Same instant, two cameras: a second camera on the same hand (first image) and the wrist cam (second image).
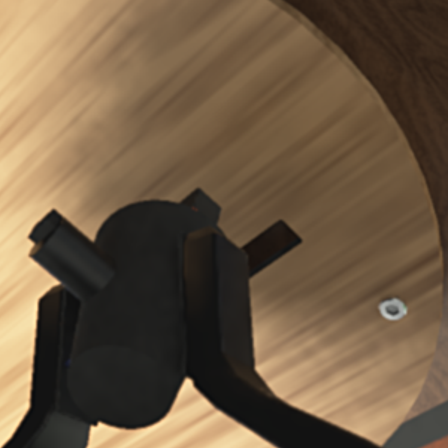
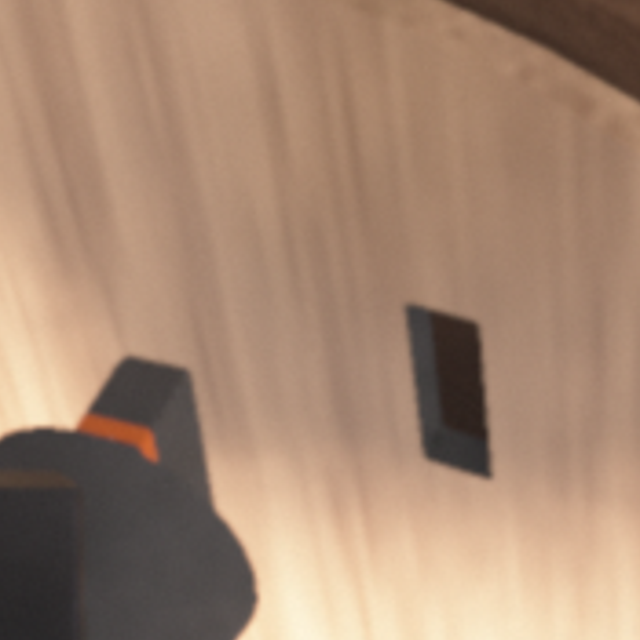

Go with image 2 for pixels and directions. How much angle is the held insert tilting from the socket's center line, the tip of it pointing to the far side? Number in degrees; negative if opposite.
6
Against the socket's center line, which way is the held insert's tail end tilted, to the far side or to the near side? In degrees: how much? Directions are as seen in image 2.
near side, 6°
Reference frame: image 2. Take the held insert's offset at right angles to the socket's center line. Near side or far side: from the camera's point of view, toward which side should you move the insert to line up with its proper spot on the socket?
Near side
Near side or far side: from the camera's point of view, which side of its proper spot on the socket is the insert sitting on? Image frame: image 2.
Far side
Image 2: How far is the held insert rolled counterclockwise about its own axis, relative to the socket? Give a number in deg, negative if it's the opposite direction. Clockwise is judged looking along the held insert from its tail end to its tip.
0
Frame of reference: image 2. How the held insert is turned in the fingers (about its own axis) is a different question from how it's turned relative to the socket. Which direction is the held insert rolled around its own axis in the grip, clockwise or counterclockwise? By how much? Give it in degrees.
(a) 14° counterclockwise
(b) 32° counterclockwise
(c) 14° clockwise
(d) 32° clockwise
a
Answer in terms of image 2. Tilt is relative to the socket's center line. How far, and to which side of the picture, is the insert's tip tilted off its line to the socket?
3° to the left
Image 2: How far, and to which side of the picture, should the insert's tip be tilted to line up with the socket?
3° to the right
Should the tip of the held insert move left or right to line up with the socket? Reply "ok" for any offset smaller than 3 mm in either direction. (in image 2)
right
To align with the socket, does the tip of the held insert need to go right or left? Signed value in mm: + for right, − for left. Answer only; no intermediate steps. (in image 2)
14.5
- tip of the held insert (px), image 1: [175, 225]
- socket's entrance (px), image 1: [256, 255]
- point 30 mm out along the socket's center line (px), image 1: [209, 371]
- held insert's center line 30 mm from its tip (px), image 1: [131, 353]
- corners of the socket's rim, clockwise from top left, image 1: [211, 268], [281, 218], [304, 241], [233, 289]
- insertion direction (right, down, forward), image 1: [0.32, -0.43, 0.84]
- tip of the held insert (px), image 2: [173, 441]
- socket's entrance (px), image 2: [450, 394]
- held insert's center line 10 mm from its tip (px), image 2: [111, 544]
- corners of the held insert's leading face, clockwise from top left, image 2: [125, 353], [190, 368], [218, 523], [158, 507]
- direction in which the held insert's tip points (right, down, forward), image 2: [0.46, -0.65, 0.61]
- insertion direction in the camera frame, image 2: [0.53, -0.68, 0.51]
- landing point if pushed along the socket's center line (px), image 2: [252, 326]
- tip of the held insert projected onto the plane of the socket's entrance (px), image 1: [196, 188]
